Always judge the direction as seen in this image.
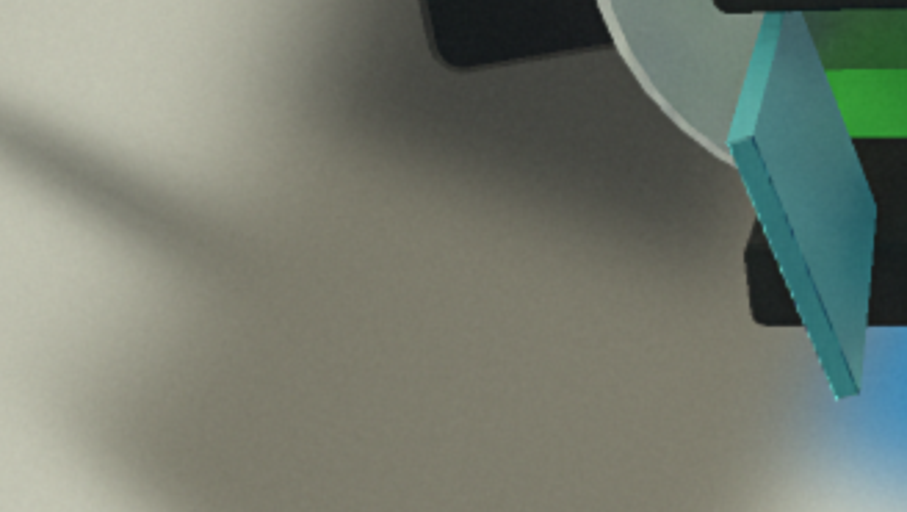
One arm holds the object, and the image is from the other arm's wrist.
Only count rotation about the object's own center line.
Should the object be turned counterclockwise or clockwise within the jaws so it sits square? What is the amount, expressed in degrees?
15° clockwise

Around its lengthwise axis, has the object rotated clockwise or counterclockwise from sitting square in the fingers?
counterclockwise

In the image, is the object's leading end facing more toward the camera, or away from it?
toward
